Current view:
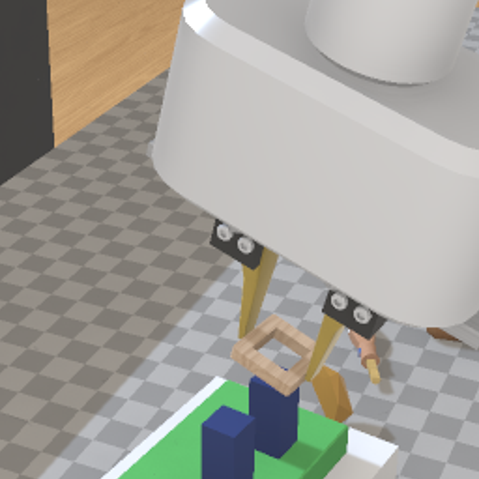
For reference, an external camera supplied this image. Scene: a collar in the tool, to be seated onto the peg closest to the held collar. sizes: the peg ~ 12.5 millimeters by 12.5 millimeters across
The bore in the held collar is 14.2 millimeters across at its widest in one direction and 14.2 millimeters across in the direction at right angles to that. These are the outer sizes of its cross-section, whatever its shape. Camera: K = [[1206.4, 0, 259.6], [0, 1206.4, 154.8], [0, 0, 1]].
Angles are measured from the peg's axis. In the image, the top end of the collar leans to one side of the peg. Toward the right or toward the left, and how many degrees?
Toward the right, 11.8°
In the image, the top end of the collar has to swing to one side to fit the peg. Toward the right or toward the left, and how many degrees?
Toward the left, 11.8°
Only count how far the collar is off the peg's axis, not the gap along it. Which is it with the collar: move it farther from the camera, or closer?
Move it farther from the camera, 2.1 mm.
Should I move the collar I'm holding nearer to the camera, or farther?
I should move it farther.
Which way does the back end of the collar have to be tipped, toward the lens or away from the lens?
Away from the lens
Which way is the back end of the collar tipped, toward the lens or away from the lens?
Toward the lens
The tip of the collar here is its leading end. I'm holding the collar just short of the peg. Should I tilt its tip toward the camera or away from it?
Toward the camera.
